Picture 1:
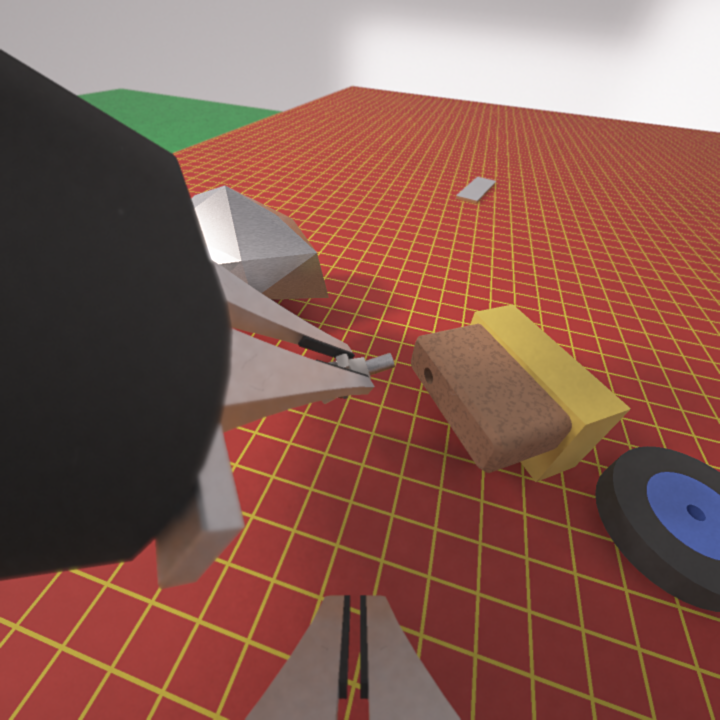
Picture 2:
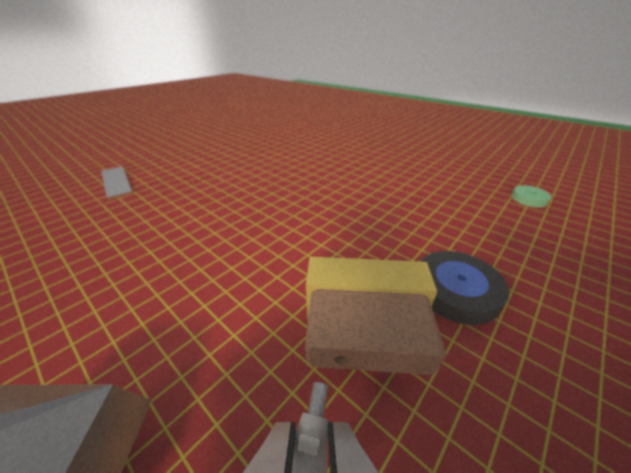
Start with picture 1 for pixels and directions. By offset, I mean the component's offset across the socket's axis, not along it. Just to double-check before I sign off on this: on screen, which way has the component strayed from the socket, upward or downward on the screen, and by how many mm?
Upward, 9.3 mm
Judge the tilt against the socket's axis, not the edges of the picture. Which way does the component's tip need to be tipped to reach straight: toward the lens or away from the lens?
Away from the lens, by 20°.
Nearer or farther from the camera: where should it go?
nearer
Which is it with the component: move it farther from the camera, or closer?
Move it closer to the camera, 1.5 mm.
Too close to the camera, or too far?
Too far.
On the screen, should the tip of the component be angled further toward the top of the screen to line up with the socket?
No
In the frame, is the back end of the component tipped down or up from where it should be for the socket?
down
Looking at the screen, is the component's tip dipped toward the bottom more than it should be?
No
